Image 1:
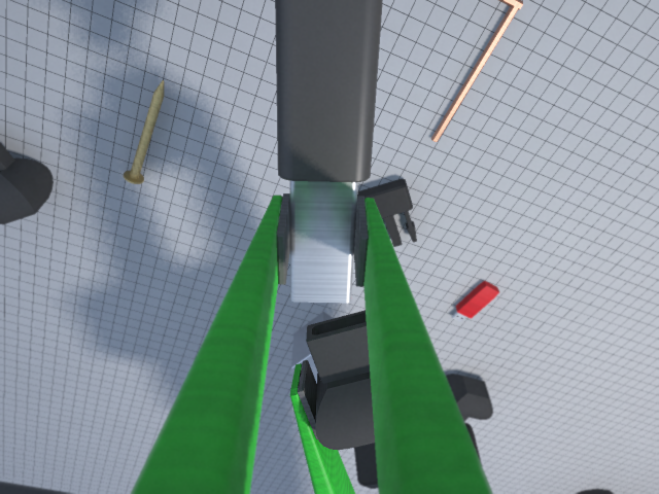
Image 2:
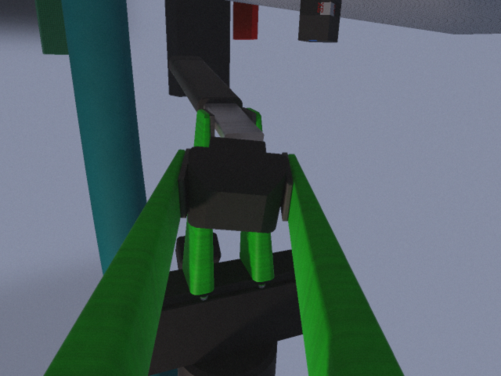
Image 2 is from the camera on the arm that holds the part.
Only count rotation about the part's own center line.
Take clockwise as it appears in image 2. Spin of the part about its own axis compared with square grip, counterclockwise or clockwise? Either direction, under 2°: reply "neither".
Clockwise
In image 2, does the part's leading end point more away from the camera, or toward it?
Away
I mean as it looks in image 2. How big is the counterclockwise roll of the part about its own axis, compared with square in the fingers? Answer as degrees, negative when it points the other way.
-3.4
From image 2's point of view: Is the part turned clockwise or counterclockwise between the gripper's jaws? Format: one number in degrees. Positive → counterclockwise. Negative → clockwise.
-3.4
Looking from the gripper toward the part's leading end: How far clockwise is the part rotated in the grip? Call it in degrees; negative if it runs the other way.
3.4
